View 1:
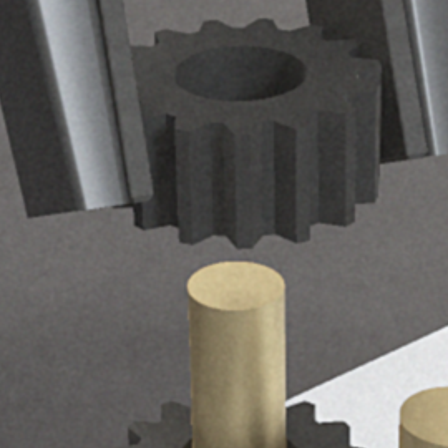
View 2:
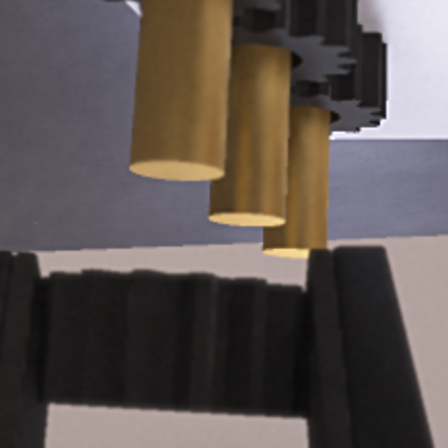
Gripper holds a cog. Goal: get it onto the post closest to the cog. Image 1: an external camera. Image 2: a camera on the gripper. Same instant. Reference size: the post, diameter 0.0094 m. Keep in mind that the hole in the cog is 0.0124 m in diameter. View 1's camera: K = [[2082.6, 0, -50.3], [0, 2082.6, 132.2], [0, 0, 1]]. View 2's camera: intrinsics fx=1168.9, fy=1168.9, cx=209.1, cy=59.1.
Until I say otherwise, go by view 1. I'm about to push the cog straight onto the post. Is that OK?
Yes. It's lined up and straight, so push it straight on.
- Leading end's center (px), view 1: [242, 182]
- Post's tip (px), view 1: [235, 285]
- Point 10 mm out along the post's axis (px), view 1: [234, 194]
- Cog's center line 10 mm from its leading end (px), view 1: [240, 87]
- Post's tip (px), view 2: [176, 171]
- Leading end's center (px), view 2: [178, 285]
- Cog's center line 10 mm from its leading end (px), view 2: [171, 394]
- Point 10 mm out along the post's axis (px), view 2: [170, 273]
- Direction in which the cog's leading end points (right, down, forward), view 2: [0.06, -0.96, 0.29]
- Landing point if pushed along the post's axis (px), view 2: [185, 171]
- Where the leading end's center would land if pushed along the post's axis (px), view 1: [244, 283]
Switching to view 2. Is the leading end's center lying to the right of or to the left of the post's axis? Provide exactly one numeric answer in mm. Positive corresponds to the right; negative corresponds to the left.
0.9
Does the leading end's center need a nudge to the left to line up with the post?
Yes
